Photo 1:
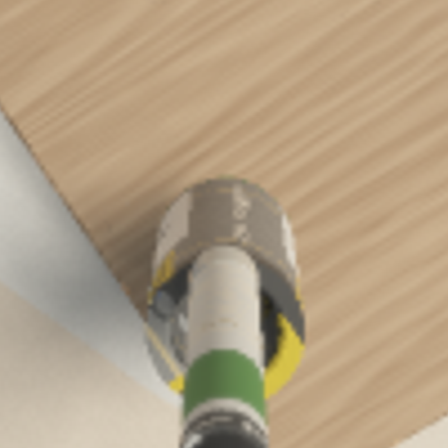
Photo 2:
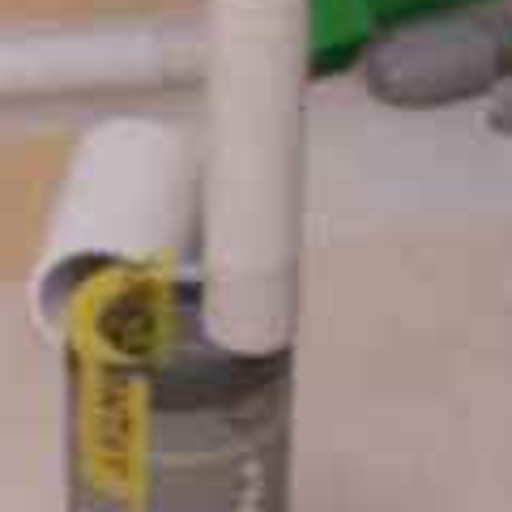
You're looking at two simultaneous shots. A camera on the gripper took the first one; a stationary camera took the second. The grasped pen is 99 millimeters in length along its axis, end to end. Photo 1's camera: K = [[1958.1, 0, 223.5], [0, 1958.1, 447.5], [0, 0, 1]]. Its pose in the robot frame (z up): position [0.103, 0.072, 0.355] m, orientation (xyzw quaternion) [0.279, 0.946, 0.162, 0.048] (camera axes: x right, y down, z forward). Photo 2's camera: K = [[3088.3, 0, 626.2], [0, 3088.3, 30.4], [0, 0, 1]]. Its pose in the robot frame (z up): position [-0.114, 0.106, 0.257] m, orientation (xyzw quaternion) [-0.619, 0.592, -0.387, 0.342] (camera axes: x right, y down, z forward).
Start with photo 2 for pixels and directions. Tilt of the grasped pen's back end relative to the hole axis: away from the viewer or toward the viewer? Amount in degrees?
0 degrees
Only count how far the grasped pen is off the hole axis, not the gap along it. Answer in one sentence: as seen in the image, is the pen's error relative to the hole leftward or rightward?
Its error is rightward.
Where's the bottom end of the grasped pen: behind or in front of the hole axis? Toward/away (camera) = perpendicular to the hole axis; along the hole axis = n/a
in front
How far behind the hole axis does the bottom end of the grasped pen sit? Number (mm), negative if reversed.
-5
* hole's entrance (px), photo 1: (225, 333)
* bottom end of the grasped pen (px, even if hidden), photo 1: (223, 276)
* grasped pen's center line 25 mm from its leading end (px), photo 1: (223, 324)
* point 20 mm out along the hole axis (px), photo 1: (225, 375)
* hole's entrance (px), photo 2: (180, 316)
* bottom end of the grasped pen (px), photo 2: (251, 333)
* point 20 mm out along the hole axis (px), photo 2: (181, 142)
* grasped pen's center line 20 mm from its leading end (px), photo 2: (255, 157)
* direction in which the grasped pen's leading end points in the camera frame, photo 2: [-0.08, 0.88, 0.47]
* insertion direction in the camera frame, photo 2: [-0.08, 0.88, 0.47]
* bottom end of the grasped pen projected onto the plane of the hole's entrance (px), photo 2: (251, 347)
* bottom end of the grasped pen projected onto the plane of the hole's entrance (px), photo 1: (223, 273)
